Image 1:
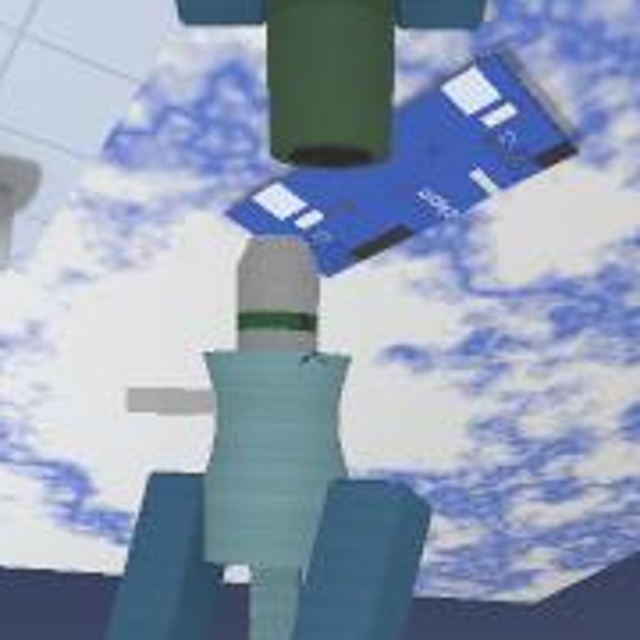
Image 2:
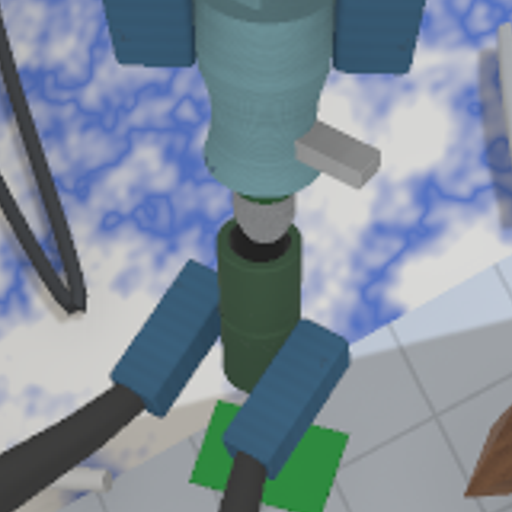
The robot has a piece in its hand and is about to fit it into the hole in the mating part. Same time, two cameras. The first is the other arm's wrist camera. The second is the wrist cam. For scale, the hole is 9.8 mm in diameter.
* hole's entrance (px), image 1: [330, 157]
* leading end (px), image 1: [277, 239]
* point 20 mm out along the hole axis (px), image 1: [330, 338]
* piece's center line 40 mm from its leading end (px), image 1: [276, 591]
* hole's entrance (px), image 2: [259, 239]
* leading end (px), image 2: [264, 228]
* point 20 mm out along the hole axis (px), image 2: [258, 126]
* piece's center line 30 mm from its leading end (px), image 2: [264, 28]
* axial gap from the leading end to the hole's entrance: 10 mm
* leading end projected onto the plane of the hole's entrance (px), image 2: [264, 280]
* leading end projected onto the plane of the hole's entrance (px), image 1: [277, 141]
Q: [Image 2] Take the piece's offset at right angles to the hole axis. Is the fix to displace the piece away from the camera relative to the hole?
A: Yes
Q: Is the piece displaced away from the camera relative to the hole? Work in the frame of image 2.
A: No
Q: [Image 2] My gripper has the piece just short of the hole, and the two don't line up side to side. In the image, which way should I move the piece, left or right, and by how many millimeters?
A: Left, 1 mm
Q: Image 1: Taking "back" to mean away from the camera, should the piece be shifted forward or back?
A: back
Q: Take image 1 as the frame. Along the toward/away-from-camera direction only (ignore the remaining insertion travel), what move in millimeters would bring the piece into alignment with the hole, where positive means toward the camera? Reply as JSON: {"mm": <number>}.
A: {"mm": -7}
